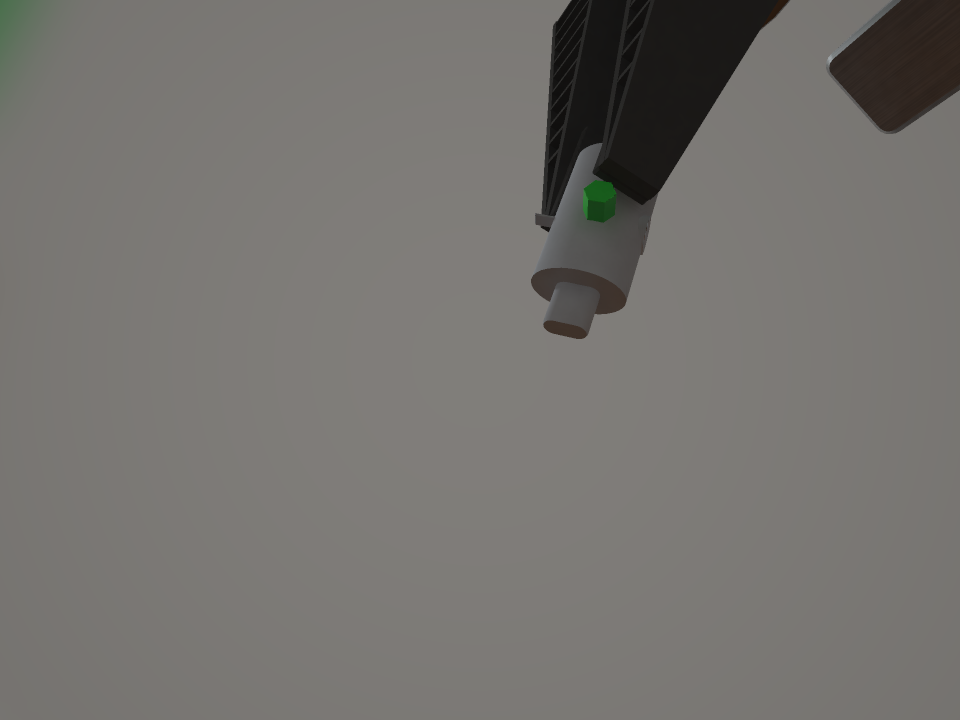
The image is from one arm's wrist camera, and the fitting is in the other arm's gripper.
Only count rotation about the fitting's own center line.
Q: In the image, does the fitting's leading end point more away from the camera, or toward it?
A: Toward

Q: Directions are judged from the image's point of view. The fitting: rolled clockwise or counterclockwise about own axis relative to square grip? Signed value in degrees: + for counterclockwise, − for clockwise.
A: 31

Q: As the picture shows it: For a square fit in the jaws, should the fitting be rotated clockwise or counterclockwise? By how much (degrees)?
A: 31° clockwise

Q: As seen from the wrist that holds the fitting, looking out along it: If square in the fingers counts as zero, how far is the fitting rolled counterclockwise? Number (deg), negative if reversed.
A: -31

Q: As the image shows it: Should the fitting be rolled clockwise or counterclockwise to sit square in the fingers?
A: Clockwise
